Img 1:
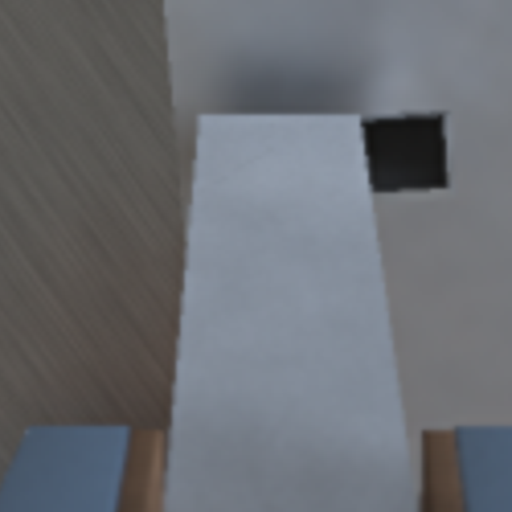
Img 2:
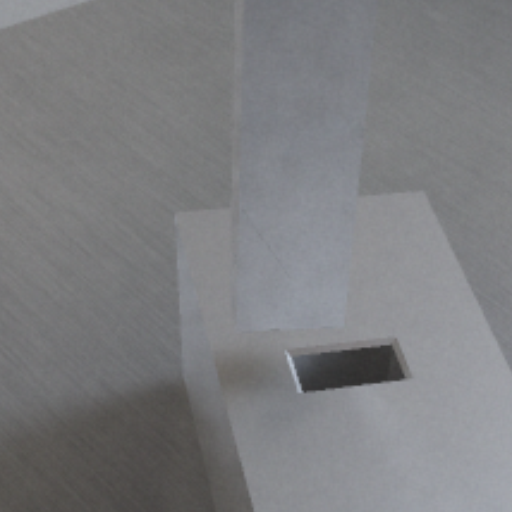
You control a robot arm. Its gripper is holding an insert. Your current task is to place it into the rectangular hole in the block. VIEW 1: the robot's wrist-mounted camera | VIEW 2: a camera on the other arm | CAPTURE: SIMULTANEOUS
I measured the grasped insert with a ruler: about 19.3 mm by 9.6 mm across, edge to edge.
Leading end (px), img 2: (286,315)
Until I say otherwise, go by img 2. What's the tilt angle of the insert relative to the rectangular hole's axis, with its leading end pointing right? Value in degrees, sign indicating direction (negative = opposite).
-1
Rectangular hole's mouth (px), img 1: (369,159)
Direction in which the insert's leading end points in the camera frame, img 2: [-0.11, 0.68, 0.72]
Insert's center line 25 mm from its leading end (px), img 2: (293,196)
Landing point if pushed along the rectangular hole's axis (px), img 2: (285,351)
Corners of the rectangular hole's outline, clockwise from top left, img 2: (291,352), (392,340), (406,375), (302,388)
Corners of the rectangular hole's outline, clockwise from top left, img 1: (289,128), (444,118), (448,191), (294,201)
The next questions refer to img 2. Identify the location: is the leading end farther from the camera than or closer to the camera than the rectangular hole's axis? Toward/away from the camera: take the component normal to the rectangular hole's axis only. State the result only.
Farther
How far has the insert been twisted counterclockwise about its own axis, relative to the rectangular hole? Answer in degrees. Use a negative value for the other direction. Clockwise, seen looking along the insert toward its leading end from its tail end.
-4
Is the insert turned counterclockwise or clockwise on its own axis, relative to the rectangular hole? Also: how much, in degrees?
4 deg clockwise
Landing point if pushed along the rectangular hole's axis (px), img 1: (281,124)
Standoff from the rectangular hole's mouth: 8.6 mm
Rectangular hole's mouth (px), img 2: (348,364)
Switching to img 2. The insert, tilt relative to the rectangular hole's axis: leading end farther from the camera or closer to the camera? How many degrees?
2 deg closer
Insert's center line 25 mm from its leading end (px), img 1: (281,230)
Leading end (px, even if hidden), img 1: (279,150)
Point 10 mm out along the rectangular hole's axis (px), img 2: (352,322)
